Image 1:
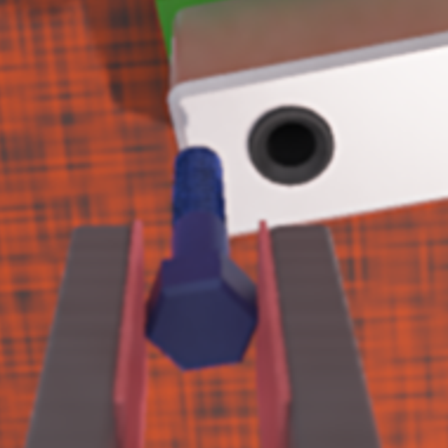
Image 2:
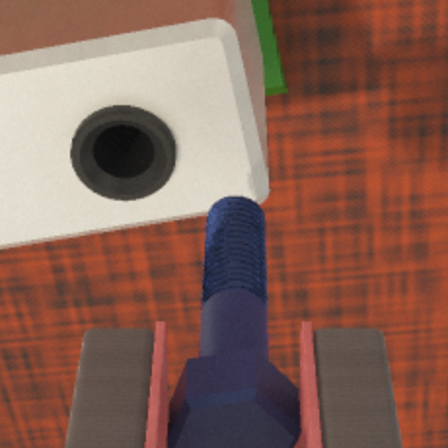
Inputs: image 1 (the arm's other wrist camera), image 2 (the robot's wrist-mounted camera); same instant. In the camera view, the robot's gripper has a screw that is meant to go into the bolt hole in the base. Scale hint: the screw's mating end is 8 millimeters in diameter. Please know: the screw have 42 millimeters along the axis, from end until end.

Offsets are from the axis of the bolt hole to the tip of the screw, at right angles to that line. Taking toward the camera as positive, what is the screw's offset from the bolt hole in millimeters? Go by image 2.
-1.3 mm

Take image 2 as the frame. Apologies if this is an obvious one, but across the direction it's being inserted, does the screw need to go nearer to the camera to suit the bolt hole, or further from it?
nearer

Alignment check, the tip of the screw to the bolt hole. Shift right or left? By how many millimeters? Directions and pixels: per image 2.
15.7 mm left

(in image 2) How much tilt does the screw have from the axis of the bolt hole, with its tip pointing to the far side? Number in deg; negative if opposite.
1
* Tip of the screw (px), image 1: (198, 166)
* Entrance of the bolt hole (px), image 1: (292, 149)
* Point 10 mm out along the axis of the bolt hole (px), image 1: (297, 176)
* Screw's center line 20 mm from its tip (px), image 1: (199, 233)
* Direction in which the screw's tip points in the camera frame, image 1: [0.02, -0.44, 0.90]
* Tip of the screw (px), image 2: (235, 219)
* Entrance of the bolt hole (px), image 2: (122, 158)
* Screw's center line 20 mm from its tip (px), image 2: (234, 313)
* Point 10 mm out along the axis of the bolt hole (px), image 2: (116, 197)
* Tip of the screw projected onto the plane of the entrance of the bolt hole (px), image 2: (235, 174)
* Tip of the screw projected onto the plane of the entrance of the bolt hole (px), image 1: (198, 135)
